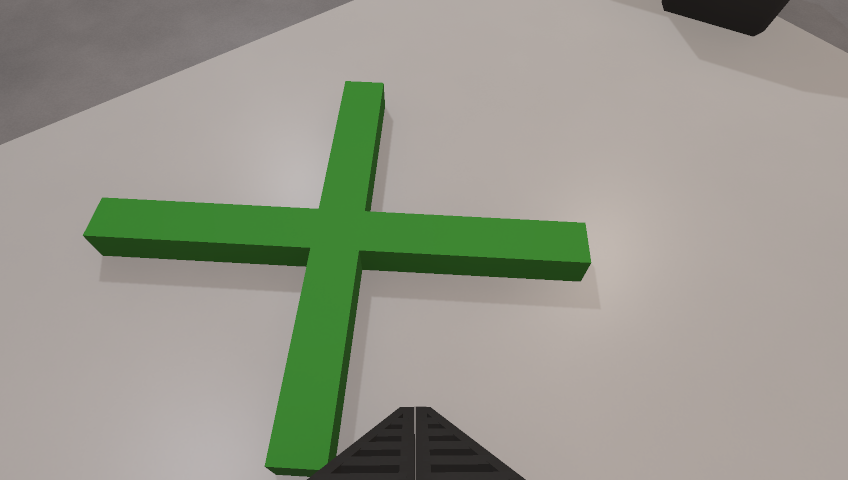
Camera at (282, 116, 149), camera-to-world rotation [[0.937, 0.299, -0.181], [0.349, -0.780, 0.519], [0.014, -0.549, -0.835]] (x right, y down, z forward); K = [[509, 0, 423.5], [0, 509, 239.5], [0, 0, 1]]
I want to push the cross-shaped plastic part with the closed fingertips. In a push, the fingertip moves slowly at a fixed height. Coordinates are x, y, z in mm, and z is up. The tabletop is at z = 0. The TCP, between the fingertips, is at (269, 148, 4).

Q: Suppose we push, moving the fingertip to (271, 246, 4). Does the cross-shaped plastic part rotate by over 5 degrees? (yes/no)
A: yes

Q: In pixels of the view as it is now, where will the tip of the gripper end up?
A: (513, 172)

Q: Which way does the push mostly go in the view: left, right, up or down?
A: up

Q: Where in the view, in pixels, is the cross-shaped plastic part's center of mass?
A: (340, 239)
